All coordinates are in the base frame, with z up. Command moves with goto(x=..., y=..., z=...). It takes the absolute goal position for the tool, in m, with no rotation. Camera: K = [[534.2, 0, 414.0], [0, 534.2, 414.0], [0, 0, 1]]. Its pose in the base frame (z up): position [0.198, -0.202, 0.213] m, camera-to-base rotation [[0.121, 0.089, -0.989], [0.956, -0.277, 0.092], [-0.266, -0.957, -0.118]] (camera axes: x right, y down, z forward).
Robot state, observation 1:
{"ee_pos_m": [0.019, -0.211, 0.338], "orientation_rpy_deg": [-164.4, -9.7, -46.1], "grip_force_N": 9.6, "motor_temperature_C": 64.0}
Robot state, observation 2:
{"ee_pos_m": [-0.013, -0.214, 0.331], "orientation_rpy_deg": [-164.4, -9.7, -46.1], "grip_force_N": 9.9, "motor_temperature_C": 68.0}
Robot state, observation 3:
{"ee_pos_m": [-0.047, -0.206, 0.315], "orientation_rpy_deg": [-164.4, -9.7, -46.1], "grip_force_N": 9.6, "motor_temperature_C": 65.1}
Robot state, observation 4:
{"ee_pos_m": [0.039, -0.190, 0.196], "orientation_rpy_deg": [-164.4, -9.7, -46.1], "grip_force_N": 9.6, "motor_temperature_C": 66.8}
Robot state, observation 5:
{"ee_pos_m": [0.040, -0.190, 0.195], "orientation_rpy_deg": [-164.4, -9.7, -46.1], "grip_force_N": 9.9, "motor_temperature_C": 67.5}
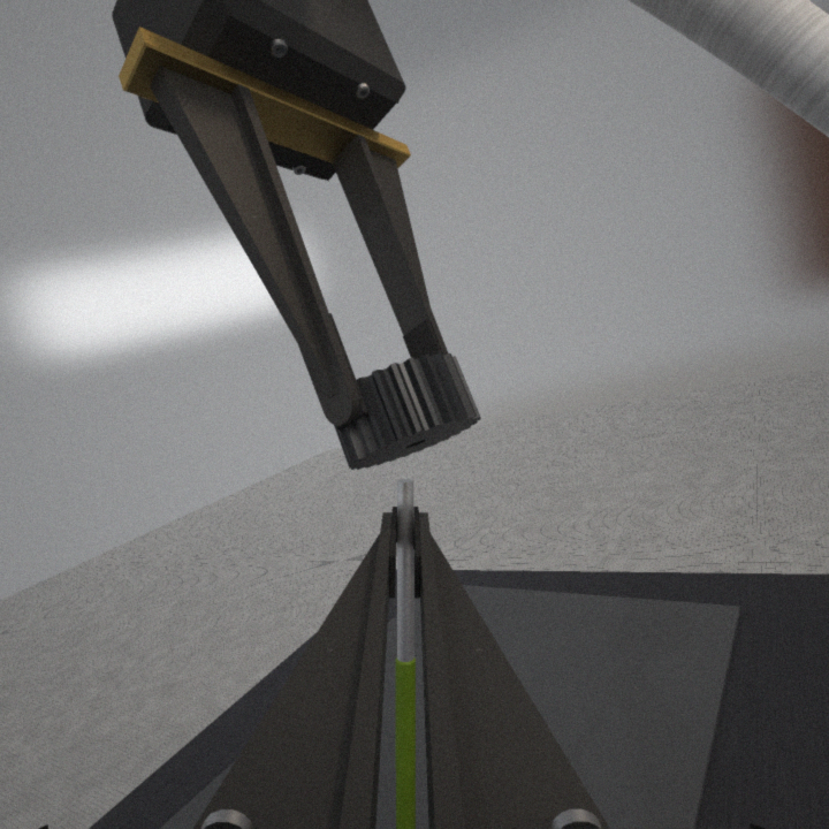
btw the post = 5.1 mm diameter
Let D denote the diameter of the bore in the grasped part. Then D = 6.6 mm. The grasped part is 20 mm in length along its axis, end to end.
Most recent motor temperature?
67.5 C

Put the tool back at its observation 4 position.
goto(x=0.039, y=-0.190, z=0.196)

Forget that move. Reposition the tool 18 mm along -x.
goto(x=0.022, y=-0.190, z=0.195)
